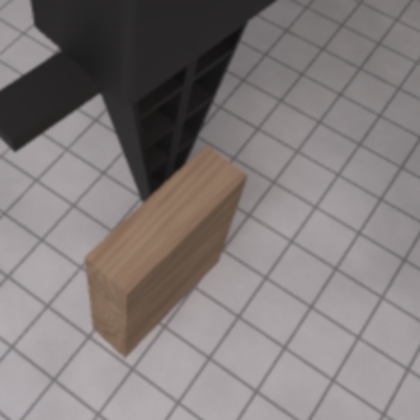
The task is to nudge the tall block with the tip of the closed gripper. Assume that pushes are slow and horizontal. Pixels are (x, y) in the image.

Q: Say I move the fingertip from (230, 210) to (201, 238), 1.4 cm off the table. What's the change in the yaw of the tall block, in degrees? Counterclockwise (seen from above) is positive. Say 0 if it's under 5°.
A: 0
